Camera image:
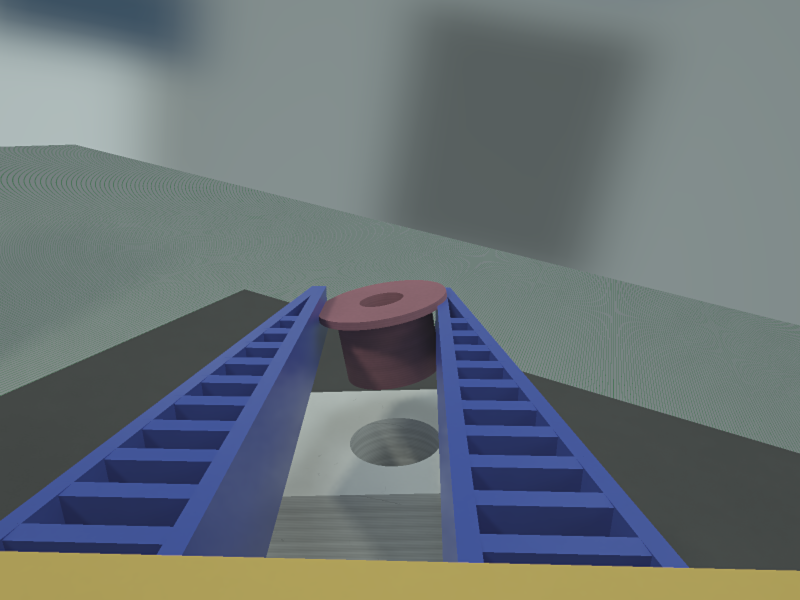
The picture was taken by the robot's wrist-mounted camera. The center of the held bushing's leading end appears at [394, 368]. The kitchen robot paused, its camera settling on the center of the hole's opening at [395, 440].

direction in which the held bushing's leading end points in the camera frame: [0.17, 0.95, 0.28]
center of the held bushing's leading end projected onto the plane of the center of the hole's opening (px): [397, 439]
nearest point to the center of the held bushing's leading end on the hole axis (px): [392, 370]
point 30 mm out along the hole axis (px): [390, 341]
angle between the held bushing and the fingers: 95°
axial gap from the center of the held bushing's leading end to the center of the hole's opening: 22 mm
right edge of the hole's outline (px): [440, 438]

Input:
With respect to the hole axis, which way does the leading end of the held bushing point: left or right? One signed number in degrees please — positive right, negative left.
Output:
7

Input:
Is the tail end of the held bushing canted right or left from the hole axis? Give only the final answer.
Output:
left

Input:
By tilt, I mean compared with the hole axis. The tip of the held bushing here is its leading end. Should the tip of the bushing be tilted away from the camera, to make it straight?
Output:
Yes
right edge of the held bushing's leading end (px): [440, 361]
